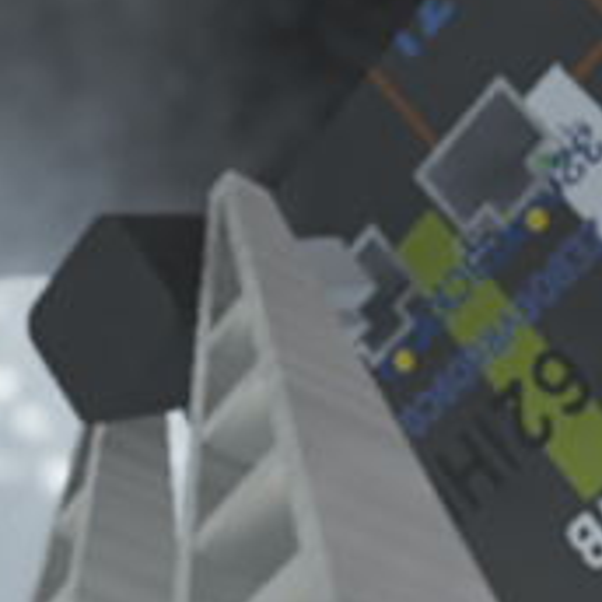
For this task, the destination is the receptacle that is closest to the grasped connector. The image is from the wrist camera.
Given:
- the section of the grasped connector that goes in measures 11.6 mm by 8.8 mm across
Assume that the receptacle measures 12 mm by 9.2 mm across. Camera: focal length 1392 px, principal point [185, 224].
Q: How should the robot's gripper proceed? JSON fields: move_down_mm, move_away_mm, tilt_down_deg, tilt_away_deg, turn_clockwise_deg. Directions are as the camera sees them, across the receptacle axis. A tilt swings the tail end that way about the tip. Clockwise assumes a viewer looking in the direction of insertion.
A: {"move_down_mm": 0.1, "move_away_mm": 0.0, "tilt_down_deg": 0, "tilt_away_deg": 0, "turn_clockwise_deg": 0}
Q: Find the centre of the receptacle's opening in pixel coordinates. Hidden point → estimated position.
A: [357, 298]
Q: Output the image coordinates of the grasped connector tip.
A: [325, 300]
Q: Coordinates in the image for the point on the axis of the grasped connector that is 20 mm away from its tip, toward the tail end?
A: [195, 311]
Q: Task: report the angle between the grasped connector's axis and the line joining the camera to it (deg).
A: 37
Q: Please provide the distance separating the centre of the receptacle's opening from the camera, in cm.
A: 14.7 cm
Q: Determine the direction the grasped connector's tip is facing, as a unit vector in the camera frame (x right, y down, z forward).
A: [0.67, -0.01, 0.74]
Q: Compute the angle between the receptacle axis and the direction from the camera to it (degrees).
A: 35
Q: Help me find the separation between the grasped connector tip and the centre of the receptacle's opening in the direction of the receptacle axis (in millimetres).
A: 5.6
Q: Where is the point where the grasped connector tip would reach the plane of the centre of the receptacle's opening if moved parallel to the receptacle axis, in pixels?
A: [357, 297]
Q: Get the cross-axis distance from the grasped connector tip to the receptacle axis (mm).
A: 0.1
